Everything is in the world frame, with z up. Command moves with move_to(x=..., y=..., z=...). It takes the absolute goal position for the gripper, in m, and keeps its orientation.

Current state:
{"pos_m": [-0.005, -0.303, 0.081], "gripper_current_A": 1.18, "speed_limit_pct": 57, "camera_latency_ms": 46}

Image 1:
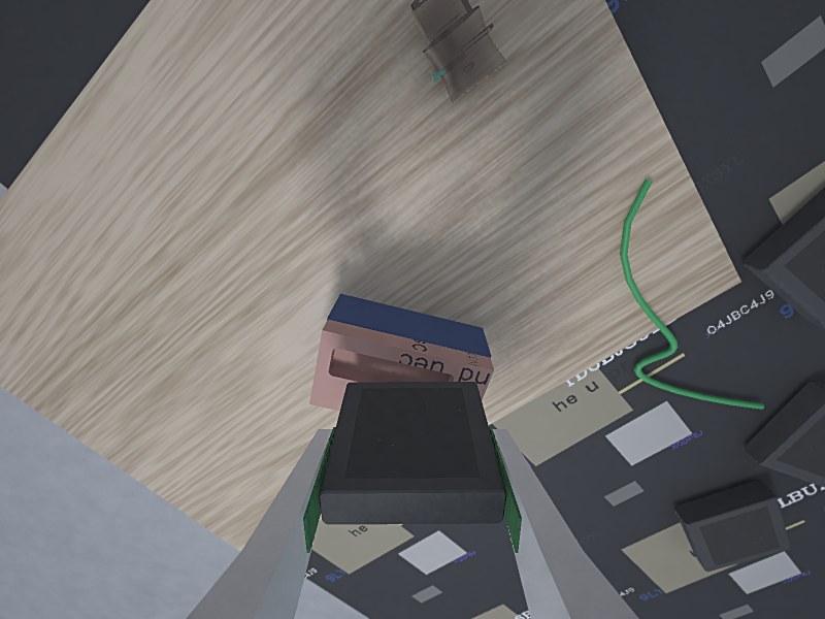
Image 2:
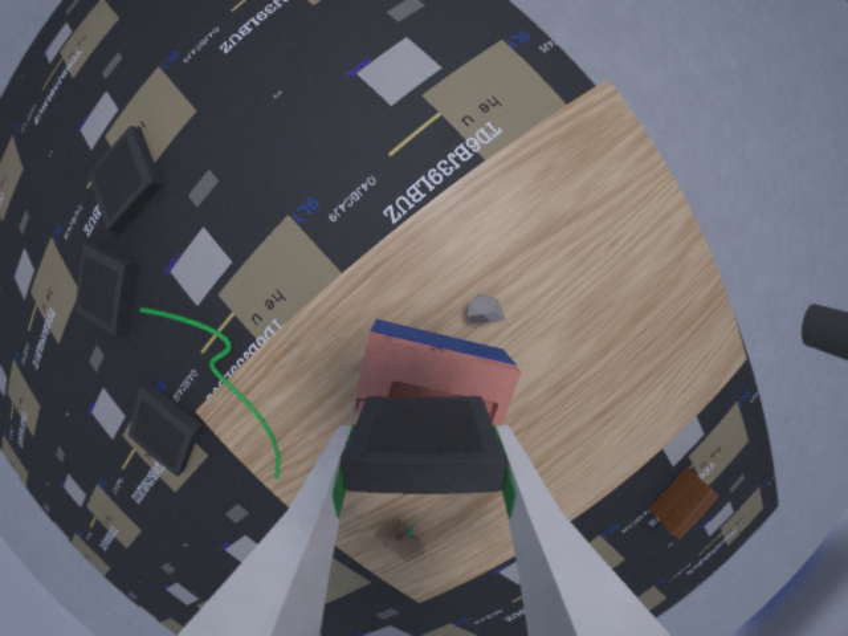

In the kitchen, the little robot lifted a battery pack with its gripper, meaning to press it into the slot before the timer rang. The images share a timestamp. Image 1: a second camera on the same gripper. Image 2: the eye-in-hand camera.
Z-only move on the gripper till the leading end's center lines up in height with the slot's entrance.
move_to(x=-0.005, y=-0.303, z=0.070)
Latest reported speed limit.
57%
